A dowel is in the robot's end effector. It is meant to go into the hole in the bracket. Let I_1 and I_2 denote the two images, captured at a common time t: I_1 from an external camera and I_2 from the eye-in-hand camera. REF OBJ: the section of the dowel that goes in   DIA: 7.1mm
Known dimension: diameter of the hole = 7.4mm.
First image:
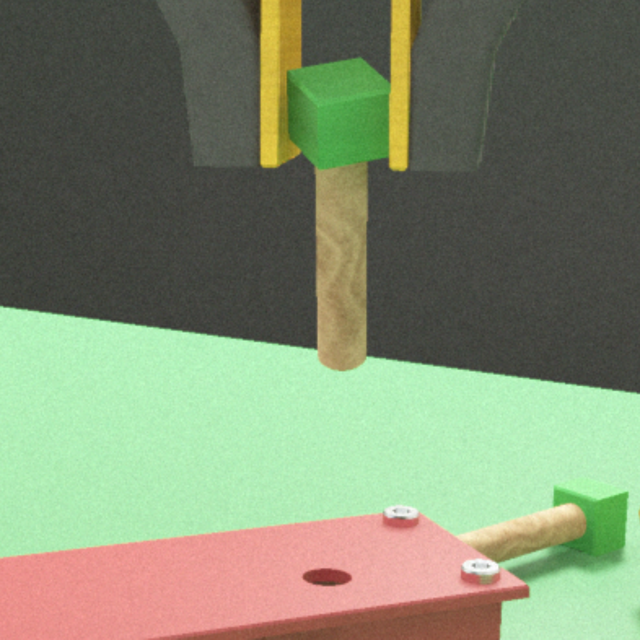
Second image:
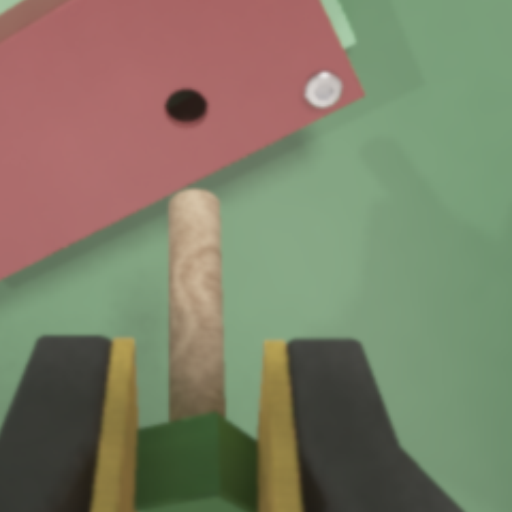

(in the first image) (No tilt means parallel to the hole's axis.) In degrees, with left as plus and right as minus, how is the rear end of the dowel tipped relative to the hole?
+2°
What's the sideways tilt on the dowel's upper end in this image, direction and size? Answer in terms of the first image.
Left, 2°
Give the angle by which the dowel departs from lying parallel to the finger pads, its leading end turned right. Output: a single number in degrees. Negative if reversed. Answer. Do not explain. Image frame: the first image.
-1
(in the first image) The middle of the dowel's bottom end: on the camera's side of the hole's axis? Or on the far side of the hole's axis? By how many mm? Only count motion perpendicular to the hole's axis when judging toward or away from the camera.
3.3 mm to the far side
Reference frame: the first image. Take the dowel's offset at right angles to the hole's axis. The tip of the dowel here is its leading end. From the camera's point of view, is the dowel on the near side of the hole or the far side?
The far side.
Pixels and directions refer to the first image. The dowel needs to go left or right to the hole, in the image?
Left
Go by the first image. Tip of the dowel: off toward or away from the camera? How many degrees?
Away, 19°
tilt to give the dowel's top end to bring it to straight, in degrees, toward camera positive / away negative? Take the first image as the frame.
-19°
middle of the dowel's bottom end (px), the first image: (342, 359)
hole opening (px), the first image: (327, 577)
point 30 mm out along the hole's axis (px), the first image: (335, 380)
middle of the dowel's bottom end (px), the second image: (194, 202)
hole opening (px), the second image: (186, 108)
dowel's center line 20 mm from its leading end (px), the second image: (196, 328)
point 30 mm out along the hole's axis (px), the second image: (189, 213)
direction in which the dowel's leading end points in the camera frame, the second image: [-0.02, -0.90, 0.43]
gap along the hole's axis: 32.2 mm
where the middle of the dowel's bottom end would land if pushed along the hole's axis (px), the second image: (190, 89)
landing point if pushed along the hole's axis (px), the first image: (333, 569)
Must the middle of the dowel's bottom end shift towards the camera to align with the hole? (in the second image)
no
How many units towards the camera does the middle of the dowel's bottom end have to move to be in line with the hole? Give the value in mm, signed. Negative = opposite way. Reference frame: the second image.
-3.4
